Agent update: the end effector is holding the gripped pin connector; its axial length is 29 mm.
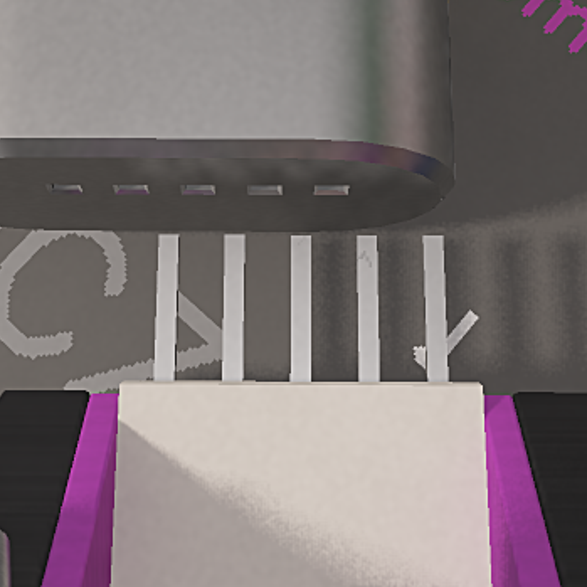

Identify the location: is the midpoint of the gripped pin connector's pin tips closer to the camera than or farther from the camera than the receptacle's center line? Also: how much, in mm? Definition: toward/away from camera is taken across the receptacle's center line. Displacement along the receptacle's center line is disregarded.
Farther, 3.2 mm
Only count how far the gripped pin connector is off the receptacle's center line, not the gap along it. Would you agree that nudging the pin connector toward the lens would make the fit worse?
No
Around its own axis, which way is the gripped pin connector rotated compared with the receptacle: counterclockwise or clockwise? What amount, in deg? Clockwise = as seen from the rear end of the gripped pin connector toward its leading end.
Counterclockwise, 1°
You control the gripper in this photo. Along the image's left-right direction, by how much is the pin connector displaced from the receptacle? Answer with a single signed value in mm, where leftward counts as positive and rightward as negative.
-8.0 mm
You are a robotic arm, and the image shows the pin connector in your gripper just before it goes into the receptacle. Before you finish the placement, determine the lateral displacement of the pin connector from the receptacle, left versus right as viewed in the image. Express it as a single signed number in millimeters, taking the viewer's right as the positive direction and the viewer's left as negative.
+8.0 mm
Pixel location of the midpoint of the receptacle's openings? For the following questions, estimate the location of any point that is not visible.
[197, 190]
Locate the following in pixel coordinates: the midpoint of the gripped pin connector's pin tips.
[300, 237]
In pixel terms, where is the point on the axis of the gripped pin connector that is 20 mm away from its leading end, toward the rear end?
[300, 510]
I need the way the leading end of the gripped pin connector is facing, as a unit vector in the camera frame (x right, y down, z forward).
[0.01, -0.91, 0.41]
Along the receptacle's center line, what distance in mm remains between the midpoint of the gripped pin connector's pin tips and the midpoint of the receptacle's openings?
2.8 mm
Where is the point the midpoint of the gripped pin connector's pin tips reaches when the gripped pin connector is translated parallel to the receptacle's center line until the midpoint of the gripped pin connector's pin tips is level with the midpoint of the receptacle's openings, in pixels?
[300, 202]
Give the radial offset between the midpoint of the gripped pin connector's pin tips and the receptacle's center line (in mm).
8.6 mm
